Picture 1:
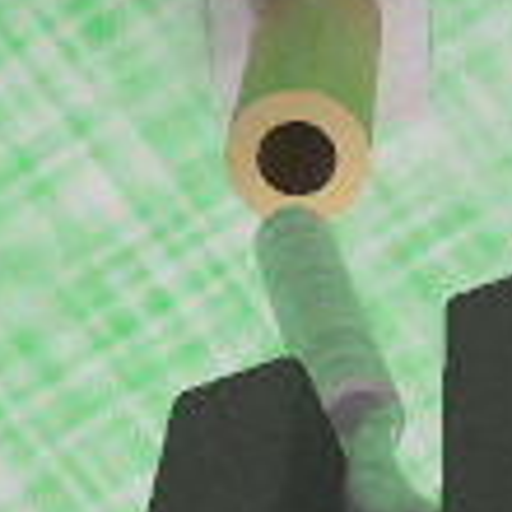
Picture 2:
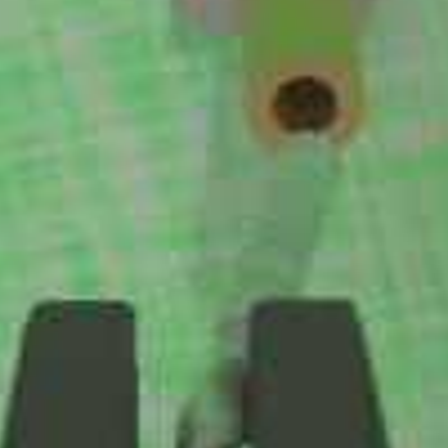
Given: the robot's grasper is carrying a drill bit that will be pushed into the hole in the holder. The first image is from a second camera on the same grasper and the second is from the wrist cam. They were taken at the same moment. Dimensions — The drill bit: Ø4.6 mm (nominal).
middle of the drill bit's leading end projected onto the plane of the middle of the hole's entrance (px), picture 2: (305, 93)

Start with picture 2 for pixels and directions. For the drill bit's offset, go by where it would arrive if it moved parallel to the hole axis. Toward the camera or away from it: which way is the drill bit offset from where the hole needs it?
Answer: Toward

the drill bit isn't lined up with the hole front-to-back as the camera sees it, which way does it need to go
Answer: back, away from the camera
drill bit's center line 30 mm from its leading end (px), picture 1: (377, 475)
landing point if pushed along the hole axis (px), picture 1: (303, 174)
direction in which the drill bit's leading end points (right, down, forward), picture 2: [0.21, -0.40, 0.89]
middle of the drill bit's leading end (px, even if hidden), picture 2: (311, 158)
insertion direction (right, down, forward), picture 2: [0.01, -0.42, 0.91]
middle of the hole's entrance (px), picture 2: (305, 106)
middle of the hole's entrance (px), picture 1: (296, 158)

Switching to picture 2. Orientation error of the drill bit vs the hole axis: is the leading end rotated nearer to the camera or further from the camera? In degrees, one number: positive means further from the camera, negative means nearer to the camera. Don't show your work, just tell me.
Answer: 2

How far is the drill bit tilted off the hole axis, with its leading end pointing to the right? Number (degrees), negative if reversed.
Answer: 12

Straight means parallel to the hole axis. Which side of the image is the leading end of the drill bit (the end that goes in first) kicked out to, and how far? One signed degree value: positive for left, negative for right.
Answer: -12°
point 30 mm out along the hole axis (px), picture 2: (324, 326)
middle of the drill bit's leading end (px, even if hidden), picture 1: (292, 240)
